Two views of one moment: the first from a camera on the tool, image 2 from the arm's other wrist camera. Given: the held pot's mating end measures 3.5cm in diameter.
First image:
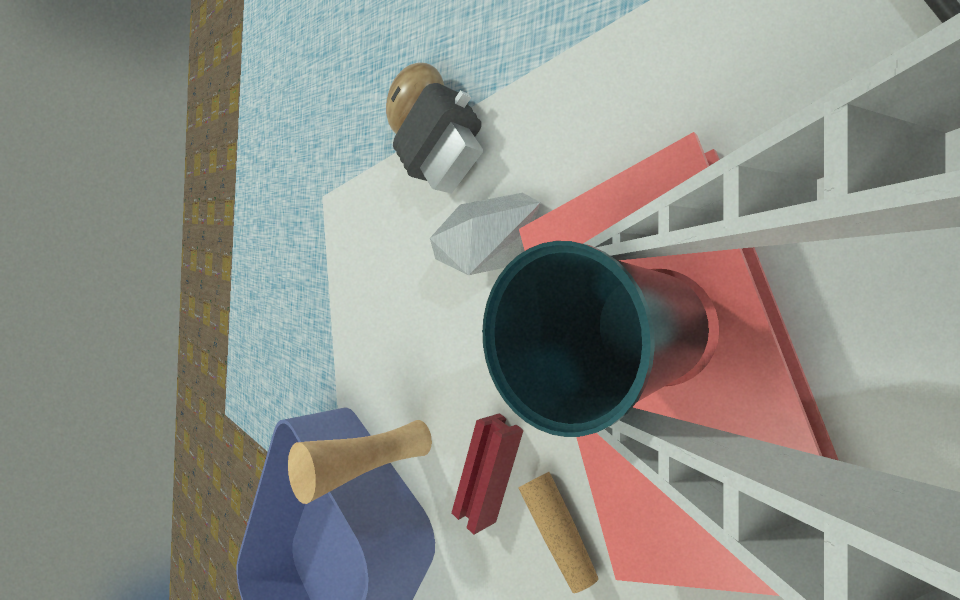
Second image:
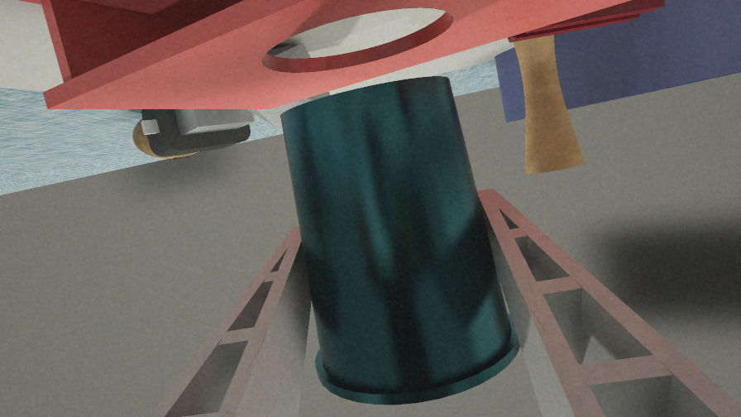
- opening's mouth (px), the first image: [654, 327]
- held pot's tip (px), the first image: [649, 327]
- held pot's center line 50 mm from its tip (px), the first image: [564, 336]
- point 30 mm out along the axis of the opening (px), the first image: [614, 332]
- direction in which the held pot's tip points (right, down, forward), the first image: [0.68, 0.00, 0.74]
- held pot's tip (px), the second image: [364, 99]
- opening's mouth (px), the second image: [357, 45]
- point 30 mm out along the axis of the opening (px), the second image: [386, 186]
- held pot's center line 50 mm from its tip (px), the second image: [411, 328]
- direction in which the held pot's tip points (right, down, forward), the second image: [-0.21, -0.97, -0.11]
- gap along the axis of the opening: 11.4 mm
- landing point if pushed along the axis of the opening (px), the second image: [352, 43]
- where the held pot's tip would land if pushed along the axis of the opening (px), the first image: [662, 325]
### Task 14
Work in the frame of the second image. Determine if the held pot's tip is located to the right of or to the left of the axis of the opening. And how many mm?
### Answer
left, 0.9 mm
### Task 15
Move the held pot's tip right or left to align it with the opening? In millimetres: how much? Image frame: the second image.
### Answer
right, 0.9 mm
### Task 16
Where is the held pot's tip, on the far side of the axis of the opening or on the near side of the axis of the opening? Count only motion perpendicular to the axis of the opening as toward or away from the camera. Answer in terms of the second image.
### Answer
near side
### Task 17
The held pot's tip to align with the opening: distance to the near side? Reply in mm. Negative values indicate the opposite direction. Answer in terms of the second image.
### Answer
-2.7
